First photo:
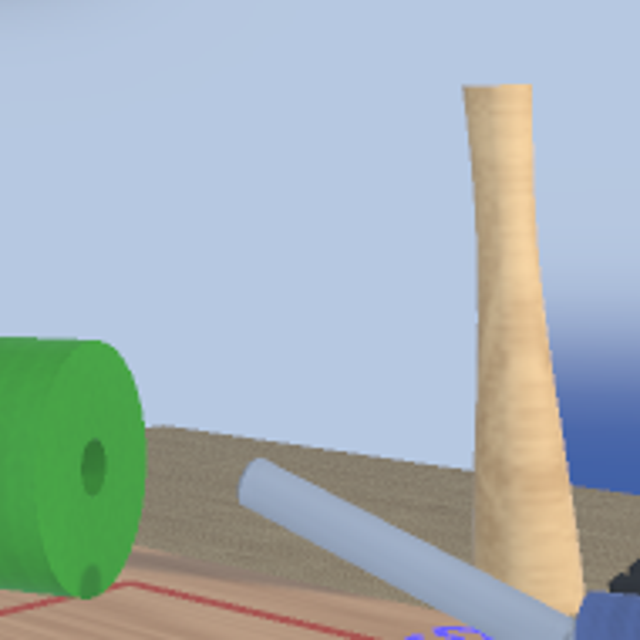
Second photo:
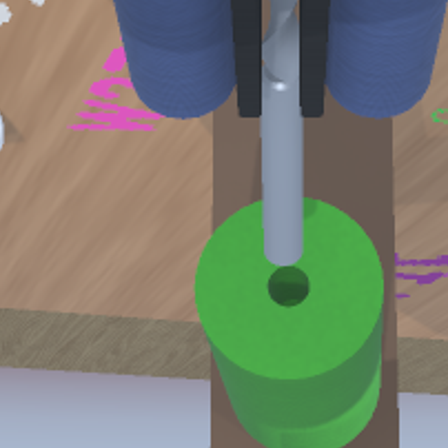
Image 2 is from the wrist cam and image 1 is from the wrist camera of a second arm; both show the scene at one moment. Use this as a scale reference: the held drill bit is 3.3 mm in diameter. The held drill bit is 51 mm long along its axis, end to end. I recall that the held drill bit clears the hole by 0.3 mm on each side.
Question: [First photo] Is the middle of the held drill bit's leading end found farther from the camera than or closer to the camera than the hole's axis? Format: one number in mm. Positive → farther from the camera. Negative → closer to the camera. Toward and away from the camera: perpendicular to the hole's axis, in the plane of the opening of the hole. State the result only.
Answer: 0.0

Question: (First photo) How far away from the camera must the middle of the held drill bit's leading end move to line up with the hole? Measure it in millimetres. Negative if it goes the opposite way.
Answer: 0.0
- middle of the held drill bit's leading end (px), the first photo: (247, 478)
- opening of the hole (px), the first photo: (93, 467)
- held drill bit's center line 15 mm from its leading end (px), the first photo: (452, 586)
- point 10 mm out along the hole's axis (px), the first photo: (225, 477)
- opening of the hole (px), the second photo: (288, 286)
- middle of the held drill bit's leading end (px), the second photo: (283, 252)
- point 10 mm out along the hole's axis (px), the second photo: (283, 257)
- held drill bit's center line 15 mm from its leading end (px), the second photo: (282, 138)
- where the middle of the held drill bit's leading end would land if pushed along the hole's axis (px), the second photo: (288, 286)
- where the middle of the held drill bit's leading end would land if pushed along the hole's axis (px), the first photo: (93, 466)

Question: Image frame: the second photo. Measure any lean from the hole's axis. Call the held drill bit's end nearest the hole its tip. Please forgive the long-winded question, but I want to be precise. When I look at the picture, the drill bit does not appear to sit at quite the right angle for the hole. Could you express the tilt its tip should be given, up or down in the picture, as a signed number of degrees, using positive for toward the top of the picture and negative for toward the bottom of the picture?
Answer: +22°

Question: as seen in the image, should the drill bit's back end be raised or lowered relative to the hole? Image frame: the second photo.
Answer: it should be lowered.
